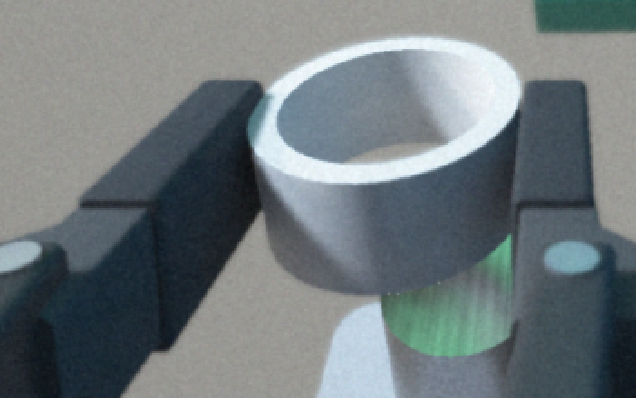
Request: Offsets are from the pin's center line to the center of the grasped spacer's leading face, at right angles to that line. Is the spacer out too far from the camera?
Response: Yes

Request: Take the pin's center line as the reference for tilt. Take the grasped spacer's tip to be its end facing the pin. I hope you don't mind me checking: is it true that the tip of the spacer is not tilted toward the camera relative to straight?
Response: No

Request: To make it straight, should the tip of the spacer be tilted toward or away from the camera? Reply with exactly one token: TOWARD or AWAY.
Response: AWAY

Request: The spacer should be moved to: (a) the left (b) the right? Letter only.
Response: b

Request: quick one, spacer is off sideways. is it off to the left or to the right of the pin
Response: to the left
